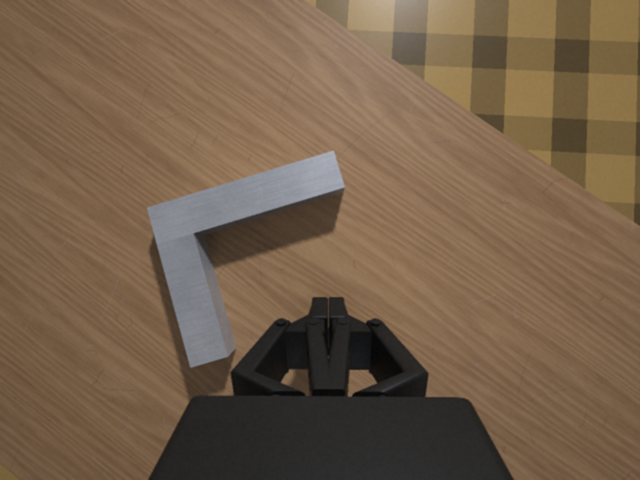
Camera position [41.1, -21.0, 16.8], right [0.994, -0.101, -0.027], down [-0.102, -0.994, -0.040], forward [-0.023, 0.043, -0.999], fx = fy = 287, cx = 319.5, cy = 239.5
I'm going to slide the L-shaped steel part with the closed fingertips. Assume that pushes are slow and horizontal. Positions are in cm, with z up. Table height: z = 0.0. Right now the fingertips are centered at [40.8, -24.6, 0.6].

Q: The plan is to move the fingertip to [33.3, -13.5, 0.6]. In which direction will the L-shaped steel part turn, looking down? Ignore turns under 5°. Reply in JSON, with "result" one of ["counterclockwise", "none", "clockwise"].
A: {"result": "counterclockwise"}

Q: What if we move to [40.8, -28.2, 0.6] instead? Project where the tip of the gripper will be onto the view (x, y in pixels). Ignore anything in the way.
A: [334, 382]

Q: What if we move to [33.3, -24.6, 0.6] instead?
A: [196, 328]

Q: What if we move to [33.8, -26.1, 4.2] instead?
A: [173, 384]
